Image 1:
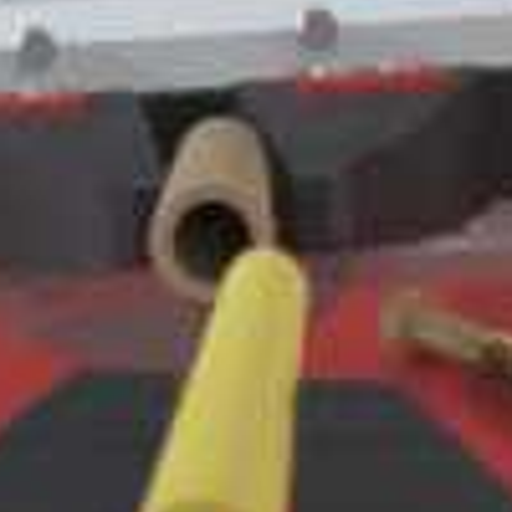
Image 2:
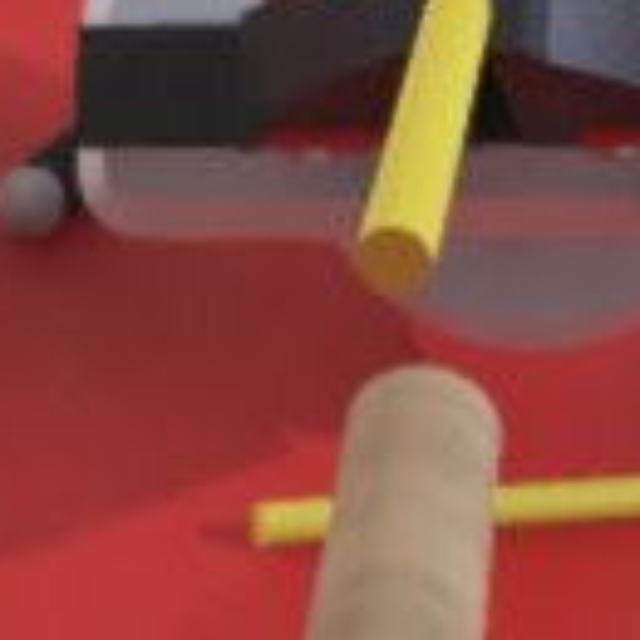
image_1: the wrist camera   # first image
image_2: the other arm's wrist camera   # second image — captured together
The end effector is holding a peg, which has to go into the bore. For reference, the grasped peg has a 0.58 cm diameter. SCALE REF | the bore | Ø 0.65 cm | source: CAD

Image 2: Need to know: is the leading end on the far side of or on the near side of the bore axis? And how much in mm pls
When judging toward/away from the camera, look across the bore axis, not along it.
1.4 mm to the far side
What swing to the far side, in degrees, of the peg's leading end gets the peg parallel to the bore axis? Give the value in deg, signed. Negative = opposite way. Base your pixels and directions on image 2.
0
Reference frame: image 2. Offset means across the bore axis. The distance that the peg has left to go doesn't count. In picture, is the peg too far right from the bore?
No
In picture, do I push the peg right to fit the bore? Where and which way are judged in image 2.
Yes
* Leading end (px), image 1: (265, 292)
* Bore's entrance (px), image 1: (212, 242)
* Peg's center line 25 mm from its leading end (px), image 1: (250, 360)
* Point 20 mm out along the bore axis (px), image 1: (207, 281)
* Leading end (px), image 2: (394, 260)
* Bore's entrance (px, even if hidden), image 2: (424, 427)
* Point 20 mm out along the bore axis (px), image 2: (448, 253)
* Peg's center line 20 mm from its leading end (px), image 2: (429, 124)
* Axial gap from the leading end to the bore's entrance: 20.0 mm
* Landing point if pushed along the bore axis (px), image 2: (362, 433)
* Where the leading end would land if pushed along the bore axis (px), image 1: (263, 252)
